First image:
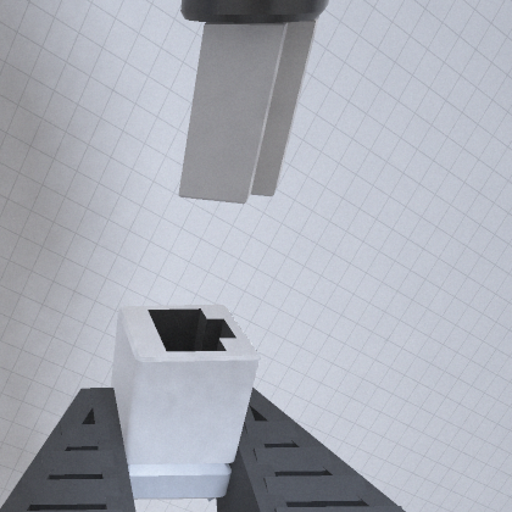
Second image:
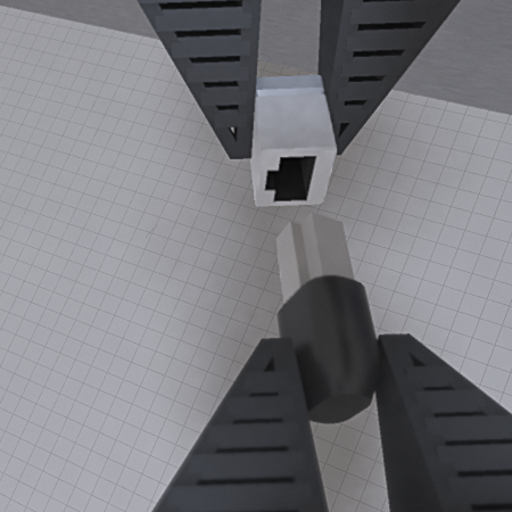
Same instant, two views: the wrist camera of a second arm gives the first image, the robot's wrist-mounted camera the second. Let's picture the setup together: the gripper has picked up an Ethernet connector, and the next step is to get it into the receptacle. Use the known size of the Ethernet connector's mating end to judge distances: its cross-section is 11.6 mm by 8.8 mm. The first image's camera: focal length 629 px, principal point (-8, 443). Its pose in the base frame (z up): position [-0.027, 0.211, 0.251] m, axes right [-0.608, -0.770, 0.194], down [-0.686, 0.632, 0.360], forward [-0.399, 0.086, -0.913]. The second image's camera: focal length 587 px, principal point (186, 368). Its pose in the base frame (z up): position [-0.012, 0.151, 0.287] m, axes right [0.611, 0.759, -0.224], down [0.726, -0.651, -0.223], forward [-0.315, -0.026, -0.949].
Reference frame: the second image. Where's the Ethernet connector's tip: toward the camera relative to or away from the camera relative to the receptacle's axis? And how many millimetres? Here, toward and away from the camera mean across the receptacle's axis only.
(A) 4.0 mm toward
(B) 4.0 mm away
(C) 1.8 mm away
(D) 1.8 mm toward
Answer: A

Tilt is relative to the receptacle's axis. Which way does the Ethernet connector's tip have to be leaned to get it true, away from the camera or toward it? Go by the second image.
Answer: Toward

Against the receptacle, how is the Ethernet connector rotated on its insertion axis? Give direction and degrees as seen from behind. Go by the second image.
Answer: Clockwise 25°

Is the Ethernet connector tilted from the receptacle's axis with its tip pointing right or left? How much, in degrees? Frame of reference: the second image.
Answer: 0 deg
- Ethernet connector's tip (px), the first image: (221, 185)
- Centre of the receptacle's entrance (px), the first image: (184, 329)
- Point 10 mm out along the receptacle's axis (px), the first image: (197, 252)
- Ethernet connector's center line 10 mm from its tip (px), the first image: (241, 77)
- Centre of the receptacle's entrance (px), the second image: (294, 179)
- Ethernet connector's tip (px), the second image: (308, 237)
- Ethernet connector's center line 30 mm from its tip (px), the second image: (332, 378)
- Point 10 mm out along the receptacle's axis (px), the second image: (299, 216)
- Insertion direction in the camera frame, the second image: [-0.03, -0.88, 0.47]
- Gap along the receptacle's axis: 18.7 mm
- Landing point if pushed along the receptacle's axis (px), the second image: (296, 164)
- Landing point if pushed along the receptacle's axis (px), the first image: (192, 343)
